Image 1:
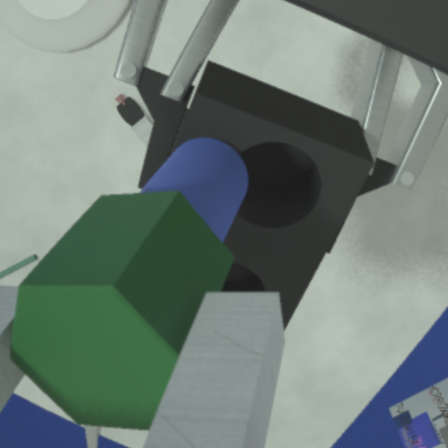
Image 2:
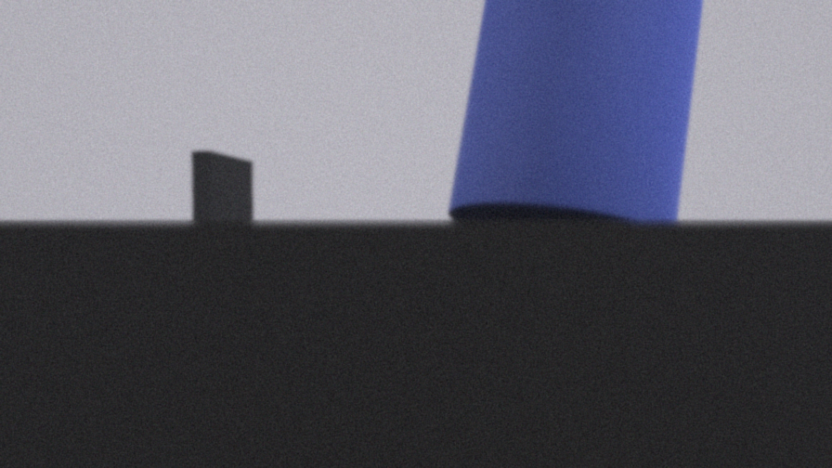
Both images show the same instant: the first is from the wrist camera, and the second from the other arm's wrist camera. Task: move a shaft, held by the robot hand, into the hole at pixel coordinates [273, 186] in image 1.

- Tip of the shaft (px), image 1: [207, 177]
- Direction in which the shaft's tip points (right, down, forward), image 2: [-0.18, 0.98, -0.11]
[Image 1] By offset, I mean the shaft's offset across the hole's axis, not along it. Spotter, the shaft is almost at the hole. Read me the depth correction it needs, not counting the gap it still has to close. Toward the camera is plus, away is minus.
-2 mm
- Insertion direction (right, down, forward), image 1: [-0.15, -0.46, 0.87]
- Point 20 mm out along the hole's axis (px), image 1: [274, 225]
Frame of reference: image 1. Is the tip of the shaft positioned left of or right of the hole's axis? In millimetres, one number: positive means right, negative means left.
-18
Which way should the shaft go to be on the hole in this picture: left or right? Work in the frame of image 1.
right
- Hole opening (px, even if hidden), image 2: [380, 247]
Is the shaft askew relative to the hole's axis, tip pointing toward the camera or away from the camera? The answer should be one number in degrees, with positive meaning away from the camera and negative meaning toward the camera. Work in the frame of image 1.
3
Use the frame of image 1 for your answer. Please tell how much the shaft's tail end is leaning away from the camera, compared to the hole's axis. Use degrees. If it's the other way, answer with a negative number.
-3
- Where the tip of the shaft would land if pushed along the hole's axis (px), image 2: [553, 250]
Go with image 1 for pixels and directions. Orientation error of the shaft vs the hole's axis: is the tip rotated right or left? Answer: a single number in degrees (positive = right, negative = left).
10
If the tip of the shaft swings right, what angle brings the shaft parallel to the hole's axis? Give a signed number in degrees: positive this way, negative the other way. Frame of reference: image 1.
-10
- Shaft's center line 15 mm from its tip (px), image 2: [573, 92]
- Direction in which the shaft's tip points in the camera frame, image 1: [0.01, -0.40, 0.92]
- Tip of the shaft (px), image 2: [552, 230]
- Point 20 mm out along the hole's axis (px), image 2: [382, 48]
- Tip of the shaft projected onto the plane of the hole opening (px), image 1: [208, 173]
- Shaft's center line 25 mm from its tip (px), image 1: [179, 221]
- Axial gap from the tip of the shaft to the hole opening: 2 mm
